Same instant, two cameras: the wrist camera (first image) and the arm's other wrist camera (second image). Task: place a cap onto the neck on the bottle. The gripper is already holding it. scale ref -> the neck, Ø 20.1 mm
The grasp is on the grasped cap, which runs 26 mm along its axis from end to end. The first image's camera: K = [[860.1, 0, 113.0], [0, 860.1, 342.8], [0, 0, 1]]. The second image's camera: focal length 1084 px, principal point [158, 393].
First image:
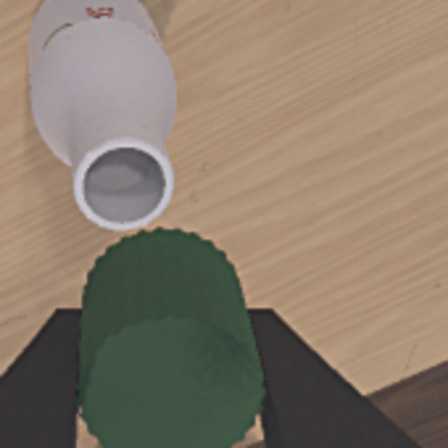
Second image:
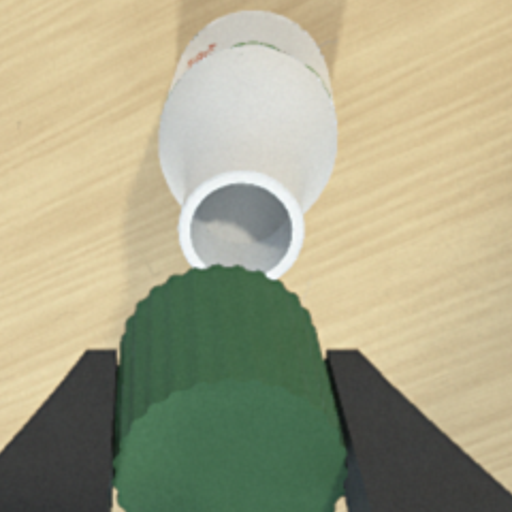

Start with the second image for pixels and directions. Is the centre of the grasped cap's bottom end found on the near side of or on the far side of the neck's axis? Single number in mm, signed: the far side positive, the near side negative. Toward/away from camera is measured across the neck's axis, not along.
0
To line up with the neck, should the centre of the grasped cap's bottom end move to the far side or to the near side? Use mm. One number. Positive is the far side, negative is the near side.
0
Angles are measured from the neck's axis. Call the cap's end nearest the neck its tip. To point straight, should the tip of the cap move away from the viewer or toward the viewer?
away
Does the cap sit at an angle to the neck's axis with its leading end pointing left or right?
left
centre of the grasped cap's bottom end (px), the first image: [161, 299]
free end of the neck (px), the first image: [124, 186]
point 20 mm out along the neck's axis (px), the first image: [135, 236]
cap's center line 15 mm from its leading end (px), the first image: [166, 352]
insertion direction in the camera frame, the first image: [-0.09, -0.59, 0.80]
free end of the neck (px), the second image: [240, 232]
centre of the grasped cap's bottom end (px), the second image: [218, 353]
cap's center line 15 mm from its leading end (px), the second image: [224, 420]
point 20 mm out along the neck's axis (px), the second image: [237, 283]
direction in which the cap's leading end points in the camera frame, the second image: [0.00, -0.55, 0.84]
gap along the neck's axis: 41 mm
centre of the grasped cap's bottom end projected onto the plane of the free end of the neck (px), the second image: [230, 233]
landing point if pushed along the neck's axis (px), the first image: [133, 184]
